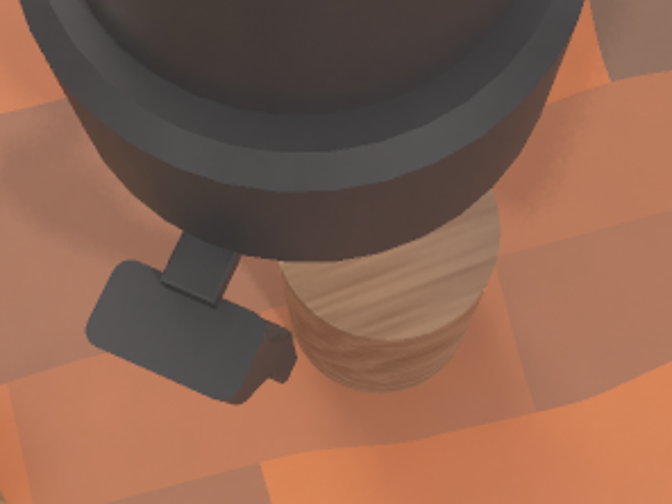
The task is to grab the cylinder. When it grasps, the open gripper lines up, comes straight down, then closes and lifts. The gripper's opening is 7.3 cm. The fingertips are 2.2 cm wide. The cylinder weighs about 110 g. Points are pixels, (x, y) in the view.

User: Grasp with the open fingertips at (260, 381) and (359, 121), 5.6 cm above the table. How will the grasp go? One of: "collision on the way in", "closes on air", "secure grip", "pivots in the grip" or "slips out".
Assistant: secure grip
